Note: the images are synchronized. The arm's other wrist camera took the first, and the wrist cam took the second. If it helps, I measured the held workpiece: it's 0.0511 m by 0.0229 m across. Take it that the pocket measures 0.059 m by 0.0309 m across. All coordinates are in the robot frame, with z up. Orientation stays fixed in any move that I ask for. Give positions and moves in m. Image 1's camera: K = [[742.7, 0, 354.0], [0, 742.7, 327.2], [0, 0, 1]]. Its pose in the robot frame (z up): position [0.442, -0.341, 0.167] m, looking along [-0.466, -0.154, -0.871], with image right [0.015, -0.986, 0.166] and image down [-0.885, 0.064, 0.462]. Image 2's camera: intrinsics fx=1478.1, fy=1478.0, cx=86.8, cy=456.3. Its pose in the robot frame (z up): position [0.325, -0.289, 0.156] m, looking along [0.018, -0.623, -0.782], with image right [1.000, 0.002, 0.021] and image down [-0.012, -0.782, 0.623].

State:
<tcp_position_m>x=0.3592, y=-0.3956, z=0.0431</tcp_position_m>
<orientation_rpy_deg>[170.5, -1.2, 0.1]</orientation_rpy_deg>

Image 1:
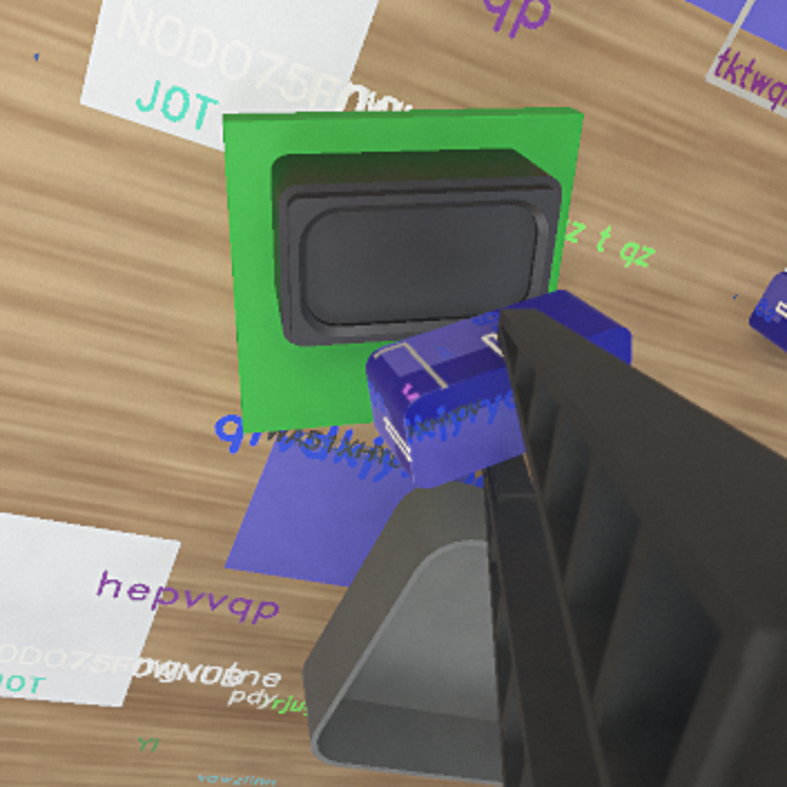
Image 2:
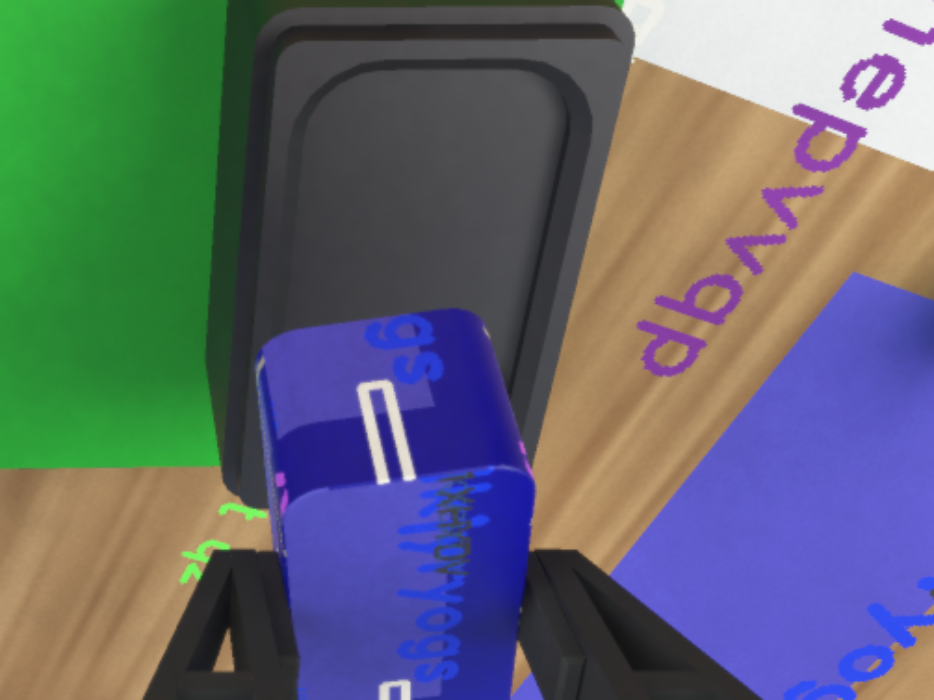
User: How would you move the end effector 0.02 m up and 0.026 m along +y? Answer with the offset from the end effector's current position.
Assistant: x=0.0000, y=0.0260, z=0.0200
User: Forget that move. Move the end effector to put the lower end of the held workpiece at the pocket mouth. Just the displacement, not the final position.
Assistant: x=0.0098, y=0.0046, z=-0.0294
